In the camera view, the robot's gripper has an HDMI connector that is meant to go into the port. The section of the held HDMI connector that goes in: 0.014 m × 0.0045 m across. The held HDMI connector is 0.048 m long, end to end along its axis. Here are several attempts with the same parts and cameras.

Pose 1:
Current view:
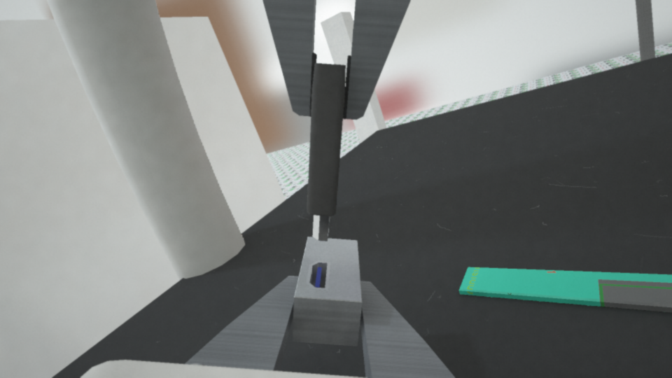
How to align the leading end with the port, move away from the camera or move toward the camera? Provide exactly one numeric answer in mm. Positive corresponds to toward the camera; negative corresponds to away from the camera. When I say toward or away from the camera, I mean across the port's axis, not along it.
0.0

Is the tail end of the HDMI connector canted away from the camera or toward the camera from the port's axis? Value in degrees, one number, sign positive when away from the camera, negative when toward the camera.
0.0

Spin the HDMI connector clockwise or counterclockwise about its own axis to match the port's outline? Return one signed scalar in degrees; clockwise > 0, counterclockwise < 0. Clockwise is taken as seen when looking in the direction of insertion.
0.0

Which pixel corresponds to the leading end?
(321, 230)

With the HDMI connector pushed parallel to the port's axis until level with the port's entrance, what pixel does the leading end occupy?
(318, 274)

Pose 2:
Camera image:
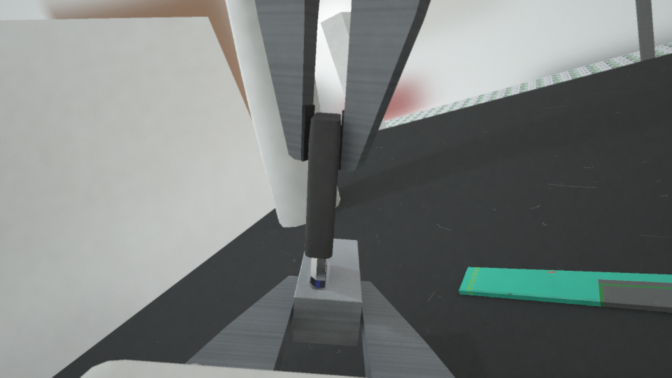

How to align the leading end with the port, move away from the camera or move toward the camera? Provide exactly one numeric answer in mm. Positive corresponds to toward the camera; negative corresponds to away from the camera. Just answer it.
0.1

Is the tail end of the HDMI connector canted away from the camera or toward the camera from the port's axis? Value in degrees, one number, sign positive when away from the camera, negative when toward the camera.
0.2

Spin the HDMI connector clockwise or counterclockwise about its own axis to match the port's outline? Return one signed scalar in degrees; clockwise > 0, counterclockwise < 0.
0.0

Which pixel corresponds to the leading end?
(319, 268)

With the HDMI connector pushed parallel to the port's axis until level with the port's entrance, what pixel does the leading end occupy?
(318, 274)

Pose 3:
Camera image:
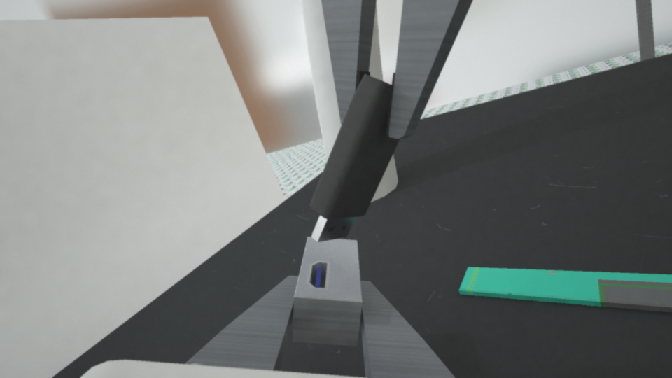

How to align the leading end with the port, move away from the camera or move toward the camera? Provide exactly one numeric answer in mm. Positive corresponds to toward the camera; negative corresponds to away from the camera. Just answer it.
0.3

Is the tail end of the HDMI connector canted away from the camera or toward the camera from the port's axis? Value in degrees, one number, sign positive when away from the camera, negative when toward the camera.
-0.4

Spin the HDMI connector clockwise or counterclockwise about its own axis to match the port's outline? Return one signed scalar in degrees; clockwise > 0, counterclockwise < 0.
-41.8

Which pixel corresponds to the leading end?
(327, 236)

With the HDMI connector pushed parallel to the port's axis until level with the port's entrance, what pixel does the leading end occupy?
(325, 274)

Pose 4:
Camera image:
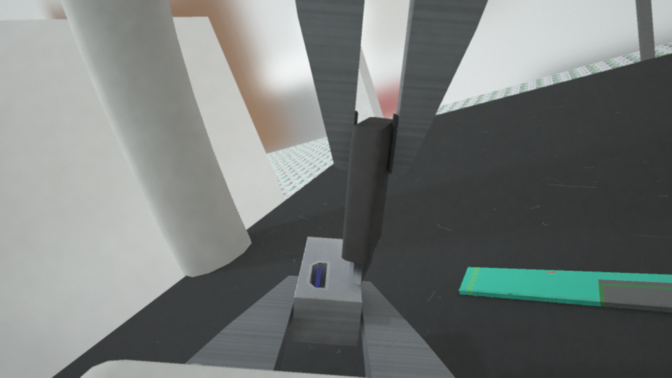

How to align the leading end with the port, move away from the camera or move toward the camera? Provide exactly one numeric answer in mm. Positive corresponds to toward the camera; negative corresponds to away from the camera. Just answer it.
1.1

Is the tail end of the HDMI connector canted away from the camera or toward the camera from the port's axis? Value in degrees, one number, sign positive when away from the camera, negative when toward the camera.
-2.9

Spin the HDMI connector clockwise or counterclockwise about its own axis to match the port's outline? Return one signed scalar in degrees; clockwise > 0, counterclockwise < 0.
-18.3

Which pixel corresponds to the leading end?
(359, 271)

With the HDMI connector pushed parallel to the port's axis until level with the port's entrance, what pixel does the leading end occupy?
(359, 276)

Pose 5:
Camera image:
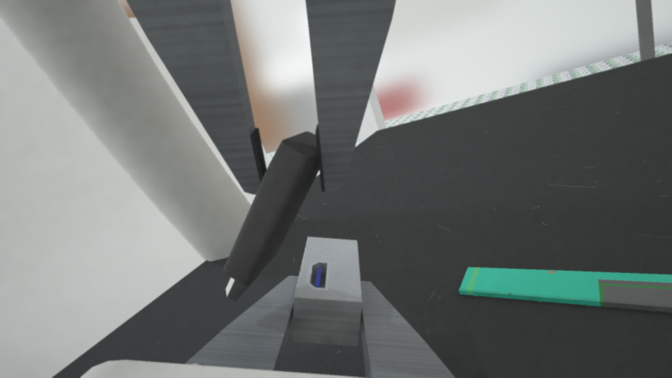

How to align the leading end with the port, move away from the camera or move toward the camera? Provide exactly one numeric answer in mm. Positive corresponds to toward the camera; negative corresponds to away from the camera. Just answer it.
-5.9

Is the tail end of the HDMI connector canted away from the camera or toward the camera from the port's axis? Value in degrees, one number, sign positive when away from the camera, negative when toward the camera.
-8.9

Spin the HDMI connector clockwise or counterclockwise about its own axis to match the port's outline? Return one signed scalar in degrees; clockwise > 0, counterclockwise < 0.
-13.5

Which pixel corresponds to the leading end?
(241, 284)

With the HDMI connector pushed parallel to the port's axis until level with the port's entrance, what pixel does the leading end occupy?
(241, 287)

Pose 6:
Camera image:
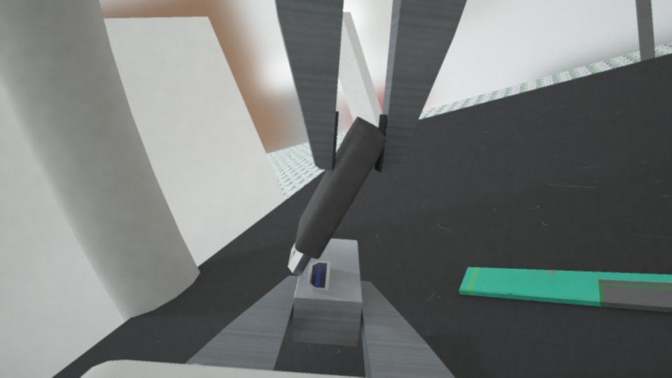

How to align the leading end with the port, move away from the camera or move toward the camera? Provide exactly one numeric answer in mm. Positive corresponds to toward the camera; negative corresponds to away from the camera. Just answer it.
0.5

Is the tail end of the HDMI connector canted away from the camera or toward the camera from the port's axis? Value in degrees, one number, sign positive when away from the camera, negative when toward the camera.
-3.6

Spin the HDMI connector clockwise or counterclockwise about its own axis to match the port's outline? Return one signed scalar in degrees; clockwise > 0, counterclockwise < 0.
2.9

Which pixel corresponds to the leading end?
(295, 260)

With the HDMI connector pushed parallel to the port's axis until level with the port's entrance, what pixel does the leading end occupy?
(295, 272)

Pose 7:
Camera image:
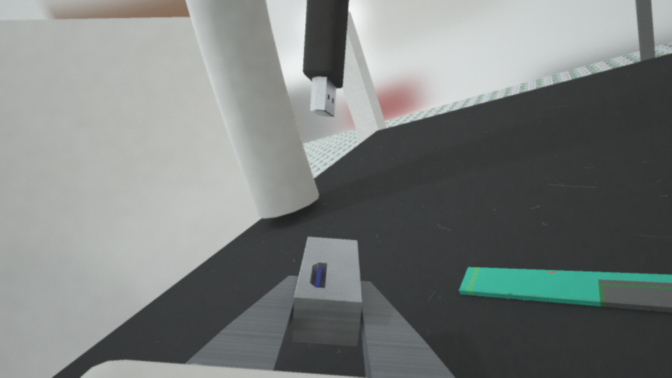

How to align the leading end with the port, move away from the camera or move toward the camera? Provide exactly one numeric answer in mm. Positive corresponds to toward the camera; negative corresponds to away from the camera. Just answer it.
4.5

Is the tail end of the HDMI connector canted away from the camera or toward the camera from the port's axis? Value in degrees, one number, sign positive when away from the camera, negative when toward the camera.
12.5

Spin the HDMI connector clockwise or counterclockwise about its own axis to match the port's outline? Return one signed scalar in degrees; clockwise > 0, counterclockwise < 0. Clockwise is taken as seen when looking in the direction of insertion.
-9.8

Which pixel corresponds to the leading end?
(322, 113)

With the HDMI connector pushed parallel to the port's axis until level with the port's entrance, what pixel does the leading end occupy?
(313, 266)

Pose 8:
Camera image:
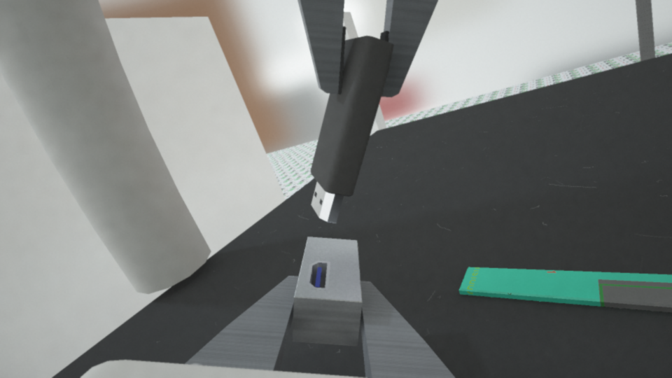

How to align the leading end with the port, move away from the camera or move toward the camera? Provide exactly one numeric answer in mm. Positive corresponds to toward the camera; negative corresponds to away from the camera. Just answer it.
-2.4

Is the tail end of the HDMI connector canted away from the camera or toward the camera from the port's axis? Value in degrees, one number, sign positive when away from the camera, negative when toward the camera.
3.0

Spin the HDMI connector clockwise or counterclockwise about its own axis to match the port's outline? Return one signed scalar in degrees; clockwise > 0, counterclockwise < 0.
18.6

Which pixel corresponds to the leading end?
(321, 212)

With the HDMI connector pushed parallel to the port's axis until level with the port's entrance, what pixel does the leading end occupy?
(317, 278)
